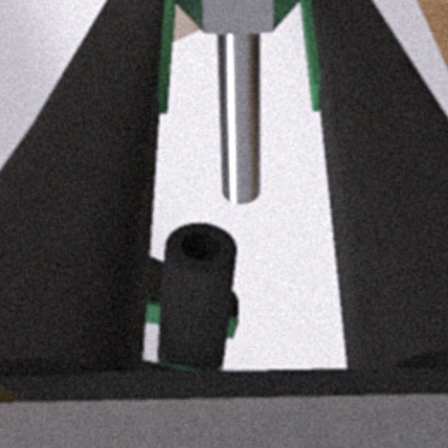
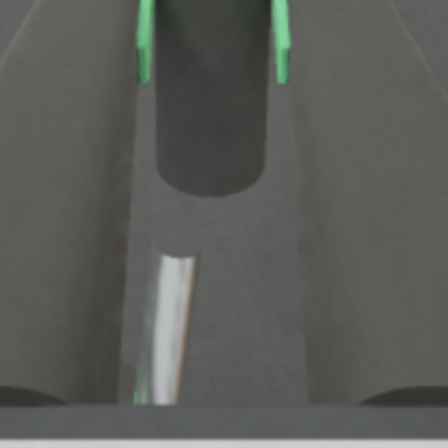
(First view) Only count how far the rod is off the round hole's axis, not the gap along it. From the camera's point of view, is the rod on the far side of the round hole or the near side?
The near side
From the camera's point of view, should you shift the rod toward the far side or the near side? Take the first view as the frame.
The far side
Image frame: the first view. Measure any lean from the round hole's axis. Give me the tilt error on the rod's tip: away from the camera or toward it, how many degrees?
Away from the camera, 6°
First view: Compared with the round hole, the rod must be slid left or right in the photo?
Left
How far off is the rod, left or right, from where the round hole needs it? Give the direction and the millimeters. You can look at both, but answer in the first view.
5 mm right
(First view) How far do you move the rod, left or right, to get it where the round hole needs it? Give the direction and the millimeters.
5 mm left
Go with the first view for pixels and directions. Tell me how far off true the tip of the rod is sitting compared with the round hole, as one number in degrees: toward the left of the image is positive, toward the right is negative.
-6°
